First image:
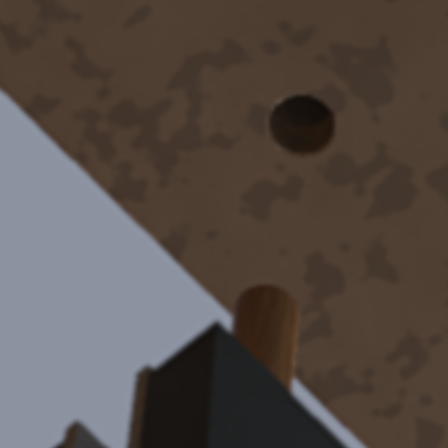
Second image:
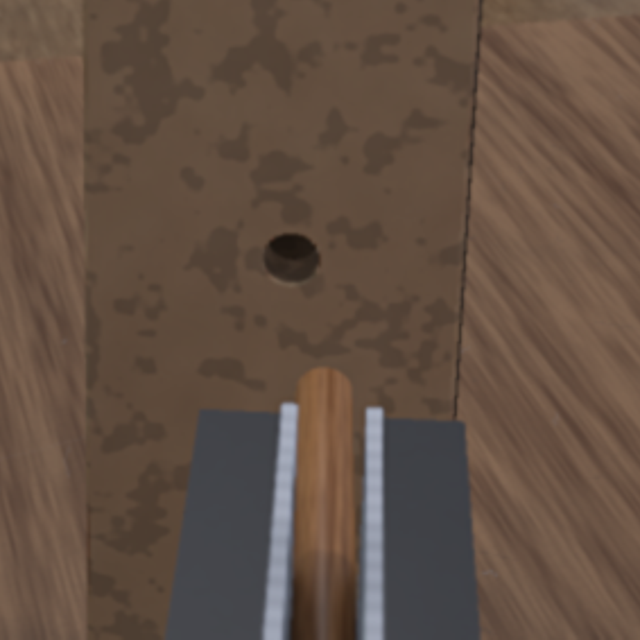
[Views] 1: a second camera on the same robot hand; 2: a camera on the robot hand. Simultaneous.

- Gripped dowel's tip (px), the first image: (266, 313)
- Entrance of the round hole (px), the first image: (301, 125)
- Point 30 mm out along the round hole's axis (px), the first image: (297, 352)
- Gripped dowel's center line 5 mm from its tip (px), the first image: (261, 355)
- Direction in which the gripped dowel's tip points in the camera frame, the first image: [0.09, -0.33, 0.94]
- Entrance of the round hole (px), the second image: (291, 259)
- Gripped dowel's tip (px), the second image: (323, 391)
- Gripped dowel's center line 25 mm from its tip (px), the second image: (323, 616)
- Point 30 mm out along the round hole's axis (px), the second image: (273, 462)
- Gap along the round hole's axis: 21.3 mm
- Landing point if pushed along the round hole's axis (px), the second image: (330, 255)
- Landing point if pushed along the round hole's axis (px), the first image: (272, 157)
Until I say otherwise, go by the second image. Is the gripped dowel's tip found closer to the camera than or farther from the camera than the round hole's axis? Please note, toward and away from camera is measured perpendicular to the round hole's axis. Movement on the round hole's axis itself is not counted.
Closer
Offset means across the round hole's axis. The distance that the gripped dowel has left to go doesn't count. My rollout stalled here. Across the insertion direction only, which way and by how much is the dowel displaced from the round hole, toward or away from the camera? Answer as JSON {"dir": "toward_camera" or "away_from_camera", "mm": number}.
{"dir": "toward_camera", "mm": 0.6}
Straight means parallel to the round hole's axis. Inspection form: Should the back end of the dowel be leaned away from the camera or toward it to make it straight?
The back end should be leaned 2° toward the camera.
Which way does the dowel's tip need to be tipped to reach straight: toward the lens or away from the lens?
Away from the lens, by 2°.
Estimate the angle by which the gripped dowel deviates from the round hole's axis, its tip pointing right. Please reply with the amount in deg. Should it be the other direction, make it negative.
-1
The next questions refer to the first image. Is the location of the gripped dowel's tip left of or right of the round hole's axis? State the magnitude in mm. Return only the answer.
Left, 2.0 mm
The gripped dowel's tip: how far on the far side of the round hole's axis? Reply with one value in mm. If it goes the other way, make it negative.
2.6
